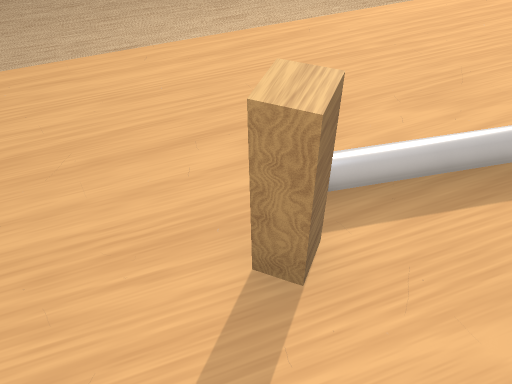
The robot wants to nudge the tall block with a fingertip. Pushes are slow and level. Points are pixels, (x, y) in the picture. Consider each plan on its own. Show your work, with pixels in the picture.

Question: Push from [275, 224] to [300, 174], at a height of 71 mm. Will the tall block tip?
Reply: Center of mass: [291, 185]
The push is 71 mm up, and the edge of the base is 18 mm past the center of mass.
Tipping takes table friction over about 0.3, and most tables have more.
Answer: Yes

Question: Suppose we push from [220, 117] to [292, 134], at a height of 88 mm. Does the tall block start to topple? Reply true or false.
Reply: Center of mass: [291, 185]
The push is 88 mm up, and the edge of the base is 15 mm past the center of mass.
Tipping takes table friction over about 0.2, and most tables have more.
Answer: true
